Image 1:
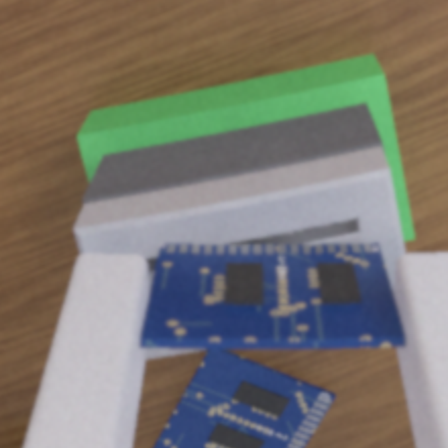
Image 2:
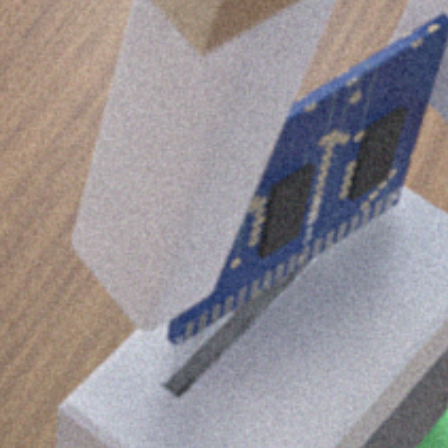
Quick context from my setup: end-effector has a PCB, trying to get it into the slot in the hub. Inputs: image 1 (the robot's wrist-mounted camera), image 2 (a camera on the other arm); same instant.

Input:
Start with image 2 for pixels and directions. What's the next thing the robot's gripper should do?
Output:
Roll the PCB 12.0° counterclockwise, as seen from its back end. Shift the PCB 0.16 cm left and 0.30 cm to the near side. Then guide it straight in.
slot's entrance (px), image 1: (249, 248)
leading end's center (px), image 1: (269, 248)
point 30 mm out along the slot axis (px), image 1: (248, 332)
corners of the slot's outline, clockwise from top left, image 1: (140, 260), (357, 219), (360, 232), (143, 273)
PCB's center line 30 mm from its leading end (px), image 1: (272, 333)
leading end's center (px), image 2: (285, 269)
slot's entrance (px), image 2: (266, 292)
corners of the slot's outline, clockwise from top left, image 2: (346, 196), (362, 207), (179, 397), (162, 384)
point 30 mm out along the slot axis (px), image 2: (301, 134)
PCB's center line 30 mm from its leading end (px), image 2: (322, 109)
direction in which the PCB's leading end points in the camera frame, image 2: [-0.02, 0.60, 0.80]
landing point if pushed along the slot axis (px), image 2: (284, 275)
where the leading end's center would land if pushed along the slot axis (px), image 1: (269, 245)
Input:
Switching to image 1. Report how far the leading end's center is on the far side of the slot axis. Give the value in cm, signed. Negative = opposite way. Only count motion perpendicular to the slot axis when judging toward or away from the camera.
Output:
-0.05
